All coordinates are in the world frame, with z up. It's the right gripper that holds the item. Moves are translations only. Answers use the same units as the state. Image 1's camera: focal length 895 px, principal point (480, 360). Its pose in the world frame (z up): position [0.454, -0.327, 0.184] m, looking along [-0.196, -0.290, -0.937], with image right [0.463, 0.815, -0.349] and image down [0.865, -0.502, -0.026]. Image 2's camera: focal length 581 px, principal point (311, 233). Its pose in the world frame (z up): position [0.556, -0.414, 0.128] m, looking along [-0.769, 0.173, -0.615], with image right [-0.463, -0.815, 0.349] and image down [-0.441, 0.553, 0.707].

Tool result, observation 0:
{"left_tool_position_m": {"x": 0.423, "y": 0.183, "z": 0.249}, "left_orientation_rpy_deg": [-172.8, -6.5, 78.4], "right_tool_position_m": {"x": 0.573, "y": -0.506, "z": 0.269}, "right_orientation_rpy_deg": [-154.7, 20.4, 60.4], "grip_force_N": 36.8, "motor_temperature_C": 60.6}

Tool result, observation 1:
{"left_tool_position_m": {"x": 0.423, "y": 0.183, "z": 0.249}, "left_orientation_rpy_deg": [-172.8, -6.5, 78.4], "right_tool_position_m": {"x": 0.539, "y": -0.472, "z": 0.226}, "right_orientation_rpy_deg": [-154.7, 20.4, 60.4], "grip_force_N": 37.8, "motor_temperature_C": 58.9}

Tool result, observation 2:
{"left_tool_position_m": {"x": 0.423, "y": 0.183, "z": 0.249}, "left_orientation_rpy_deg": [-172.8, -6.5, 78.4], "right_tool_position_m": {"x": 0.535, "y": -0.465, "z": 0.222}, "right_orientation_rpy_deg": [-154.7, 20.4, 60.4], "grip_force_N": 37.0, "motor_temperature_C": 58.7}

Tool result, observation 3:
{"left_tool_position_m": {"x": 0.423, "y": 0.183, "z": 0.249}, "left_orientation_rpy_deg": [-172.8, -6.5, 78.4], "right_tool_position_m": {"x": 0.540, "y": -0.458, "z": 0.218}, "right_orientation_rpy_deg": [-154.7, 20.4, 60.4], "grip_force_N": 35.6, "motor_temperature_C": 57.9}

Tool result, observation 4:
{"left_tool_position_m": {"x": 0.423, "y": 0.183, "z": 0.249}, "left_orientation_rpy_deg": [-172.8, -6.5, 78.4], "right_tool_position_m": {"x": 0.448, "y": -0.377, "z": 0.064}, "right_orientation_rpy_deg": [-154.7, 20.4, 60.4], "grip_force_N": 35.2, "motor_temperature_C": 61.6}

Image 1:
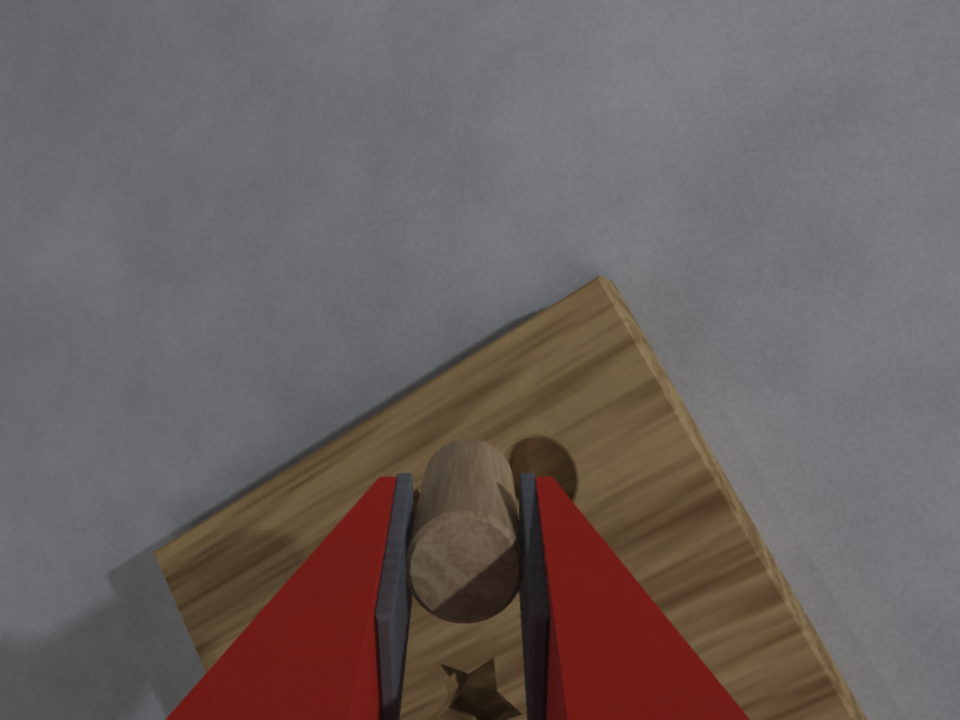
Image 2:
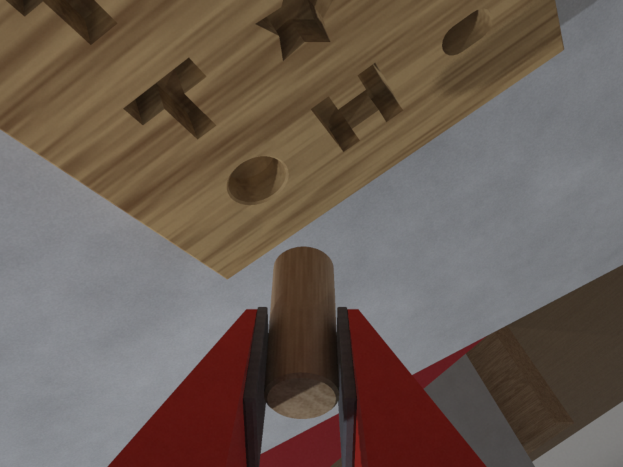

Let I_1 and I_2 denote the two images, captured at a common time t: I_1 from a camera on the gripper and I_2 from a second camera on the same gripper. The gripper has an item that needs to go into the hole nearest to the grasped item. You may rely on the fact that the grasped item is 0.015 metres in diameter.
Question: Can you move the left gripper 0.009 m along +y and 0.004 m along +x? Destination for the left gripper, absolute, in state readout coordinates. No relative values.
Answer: {"x": 0.427, "y": 0.192, "z": 0.249}
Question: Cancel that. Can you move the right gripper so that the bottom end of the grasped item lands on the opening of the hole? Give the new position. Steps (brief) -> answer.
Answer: Now at {"x": 0.448, "y": -0.377, "z": 0.064}
Move by {"x": 0.003, "y": 0.001, "z": -0.031}
x: 0.448 + 0.003 = 0.451
y: -0.377 + 0.001 = -0.376
z: 0.064 - 0.031 = 0.033
Answer: {"x": 0.451, "y": -0.376, "z": 0.033}
